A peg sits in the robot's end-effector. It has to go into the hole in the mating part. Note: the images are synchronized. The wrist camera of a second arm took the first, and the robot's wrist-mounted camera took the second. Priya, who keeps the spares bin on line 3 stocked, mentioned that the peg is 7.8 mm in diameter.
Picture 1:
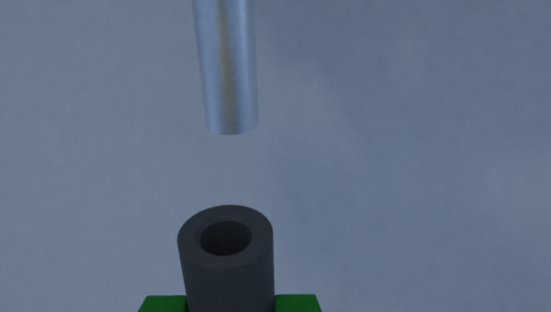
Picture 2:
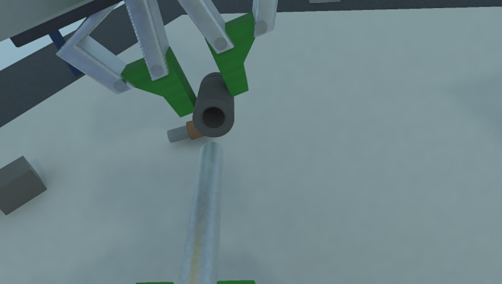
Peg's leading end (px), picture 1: (232,122)
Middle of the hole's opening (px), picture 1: (225,233)
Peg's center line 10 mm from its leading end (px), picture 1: (226,54)
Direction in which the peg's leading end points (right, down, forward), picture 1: [0.02, 0.86, 0.52]
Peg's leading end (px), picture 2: (211,152)
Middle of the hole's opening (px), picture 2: (213,118)
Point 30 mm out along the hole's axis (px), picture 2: (208,157)
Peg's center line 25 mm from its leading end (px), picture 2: (207,195)
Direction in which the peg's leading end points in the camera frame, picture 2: [-0.04, -0.43, 0.90]
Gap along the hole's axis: 17 mm
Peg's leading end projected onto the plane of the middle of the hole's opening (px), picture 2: (214,131)
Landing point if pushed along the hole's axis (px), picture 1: (239,215)

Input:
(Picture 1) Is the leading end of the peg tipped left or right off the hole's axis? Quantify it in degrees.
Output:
0°

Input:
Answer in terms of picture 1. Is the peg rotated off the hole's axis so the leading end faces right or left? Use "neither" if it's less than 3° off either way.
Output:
neither

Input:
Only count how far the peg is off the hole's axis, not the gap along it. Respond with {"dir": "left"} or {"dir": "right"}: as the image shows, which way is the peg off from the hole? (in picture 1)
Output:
{"dir": "right"}

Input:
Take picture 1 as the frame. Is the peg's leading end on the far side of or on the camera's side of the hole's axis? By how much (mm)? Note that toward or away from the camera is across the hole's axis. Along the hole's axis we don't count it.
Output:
4 mm to the far side

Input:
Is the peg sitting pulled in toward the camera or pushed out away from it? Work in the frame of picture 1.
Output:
Pushed out away from the camera, 4 mm.

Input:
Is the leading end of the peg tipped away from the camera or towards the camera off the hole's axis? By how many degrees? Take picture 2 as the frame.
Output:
0°

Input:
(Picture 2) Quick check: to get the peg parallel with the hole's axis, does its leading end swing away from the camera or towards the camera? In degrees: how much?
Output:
0°
